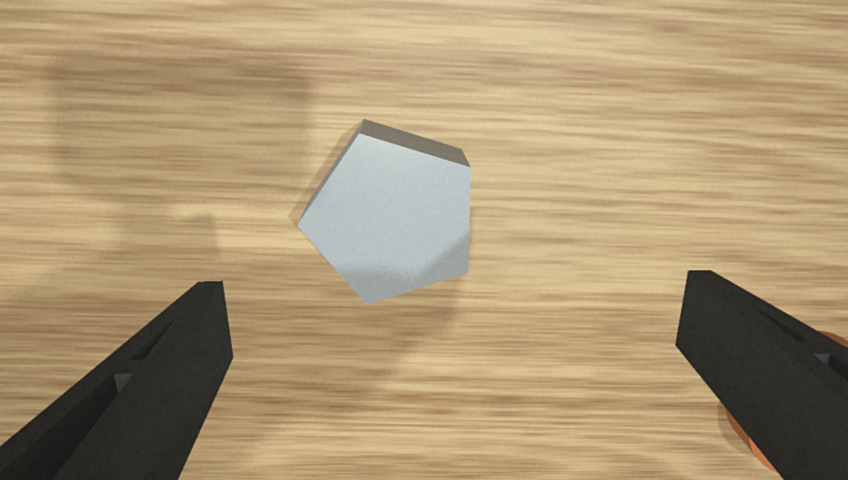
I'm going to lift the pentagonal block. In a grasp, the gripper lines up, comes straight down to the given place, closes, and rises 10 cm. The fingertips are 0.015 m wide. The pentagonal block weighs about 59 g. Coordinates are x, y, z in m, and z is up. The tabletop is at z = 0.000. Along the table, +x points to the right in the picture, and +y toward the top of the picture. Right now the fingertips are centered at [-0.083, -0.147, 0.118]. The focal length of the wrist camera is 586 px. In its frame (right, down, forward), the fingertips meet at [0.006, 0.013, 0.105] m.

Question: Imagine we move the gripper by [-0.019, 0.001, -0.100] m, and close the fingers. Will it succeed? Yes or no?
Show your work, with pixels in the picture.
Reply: Open fingertips: [249, 173] and [491, 169]
Their height above the table: 0.018 m
Way in: clear.
The fingers overlap it by 0.010 m from their tips.
Width at the pads: 0.049 m
Once gripped, the pads press on it about 20° from head-on.
Weight: about 59 g
Center of mass: [393, 210], 0.015 m horizontally from the middle of where it's gripped
The pads can hold that.
Answer: Yes

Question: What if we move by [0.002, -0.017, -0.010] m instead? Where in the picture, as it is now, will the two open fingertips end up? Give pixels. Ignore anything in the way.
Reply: [262, 371] and [658, 359]

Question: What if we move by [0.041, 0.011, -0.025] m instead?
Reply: [448, 214] and [820, 208]
